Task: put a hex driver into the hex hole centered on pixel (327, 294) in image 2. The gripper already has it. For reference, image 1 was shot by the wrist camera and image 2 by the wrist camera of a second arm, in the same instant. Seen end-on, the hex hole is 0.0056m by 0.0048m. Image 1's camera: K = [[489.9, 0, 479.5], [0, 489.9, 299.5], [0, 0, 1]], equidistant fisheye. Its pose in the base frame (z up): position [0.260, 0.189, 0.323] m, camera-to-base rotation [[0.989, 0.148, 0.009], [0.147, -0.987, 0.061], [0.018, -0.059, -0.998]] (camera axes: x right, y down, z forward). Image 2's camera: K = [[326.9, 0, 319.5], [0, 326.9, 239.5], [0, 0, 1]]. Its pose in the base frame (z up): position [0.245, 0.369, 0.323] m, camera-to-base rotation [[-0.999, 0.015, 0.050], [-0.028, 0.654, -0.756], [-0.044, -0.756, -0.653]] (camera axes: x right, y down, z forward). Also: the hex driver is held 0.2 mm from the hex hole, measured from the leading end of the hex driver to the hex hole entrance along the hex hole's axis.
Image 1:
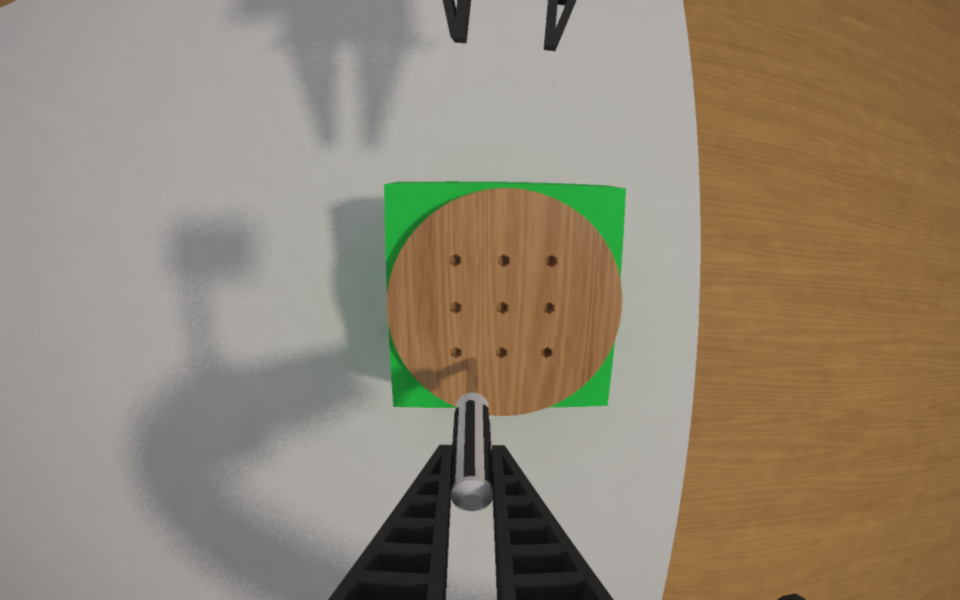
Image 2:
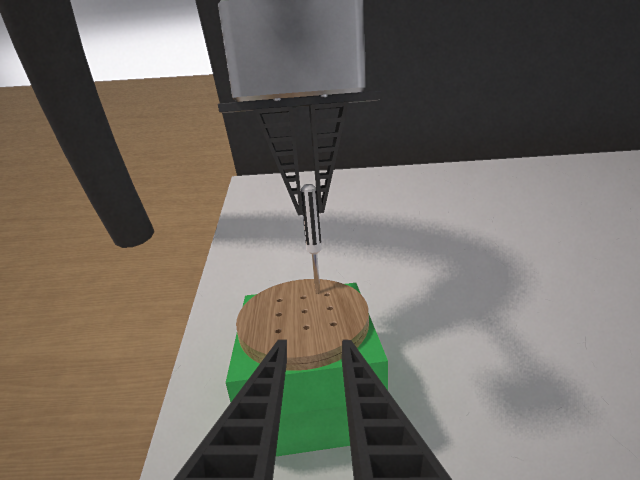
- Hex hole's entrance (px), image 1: (455, 353)
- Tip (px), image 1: (472, 361)
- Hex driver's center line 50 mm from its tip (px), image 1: (472, 416)
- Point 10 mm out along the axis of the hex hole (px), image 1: (455, 361)
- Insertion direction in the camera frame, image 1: [-0.02, -0.27, 0.96]
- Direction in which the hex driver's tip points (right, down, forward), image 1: [-0.01, -0.30, 0.95]
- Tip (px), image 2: (317, 292)
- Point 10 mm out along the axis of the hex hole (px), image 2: (326, 284)
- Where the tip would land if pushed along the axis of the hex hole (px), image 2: (318, 293)
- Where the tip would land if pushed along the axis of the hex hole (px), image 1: (472, 361)

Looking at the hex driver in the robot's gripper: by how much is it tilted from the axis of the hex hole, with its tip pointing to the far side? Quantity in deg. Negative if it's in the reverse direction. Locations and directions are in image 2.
-2.3

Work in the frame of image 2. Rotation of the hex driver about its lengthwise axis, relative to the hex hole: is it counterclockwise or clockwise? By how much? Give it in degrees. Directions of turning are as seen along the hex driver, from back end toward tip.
Clockwise, 0.1°

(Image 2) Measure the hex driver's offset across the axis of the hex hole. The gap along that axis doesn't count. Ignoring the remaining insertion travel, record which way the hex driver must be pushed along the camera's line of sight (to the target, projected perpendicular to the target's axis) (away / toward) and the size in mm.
Toward, 4 mm

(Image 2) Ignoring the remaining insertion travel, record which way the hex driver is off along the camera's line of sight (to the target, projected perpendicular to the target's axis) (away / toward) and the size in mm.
Away, 4 mm

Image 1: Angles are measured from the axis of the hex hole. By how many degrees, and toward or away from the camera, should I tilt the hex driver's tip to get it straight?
2.3 degrees, away from the camera.

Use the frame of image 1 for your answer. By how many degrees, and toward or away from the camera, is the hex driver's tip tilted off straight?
2.3 degrees, toward the camera.

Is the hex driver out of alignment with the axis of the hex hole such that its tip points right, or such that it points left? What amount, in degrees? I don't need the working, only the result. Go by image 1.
Right, 0.2°
